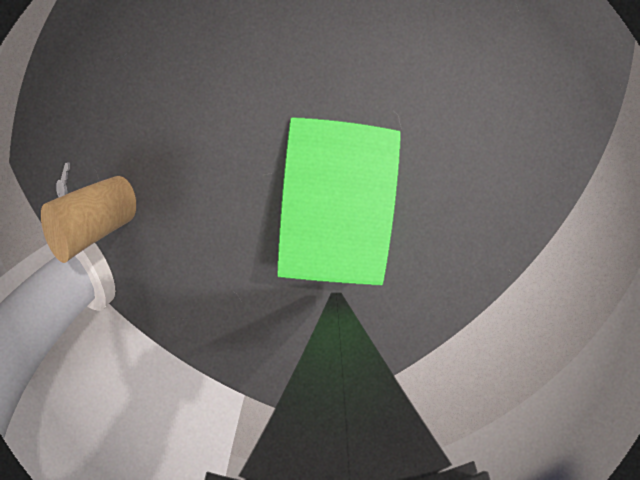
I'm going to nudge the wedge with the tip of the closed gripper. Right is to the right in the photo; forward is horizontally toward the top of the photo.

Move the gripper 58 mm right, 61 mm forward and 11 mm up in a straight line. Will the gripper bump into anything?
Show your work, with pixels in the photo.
Path of the gripper's tip: (335, 299) to (451, 214)
Height above the table: 15 mm to 27 mm
After 15 mm, a finger hits the wedge at (363, 283).
Answer: Yes
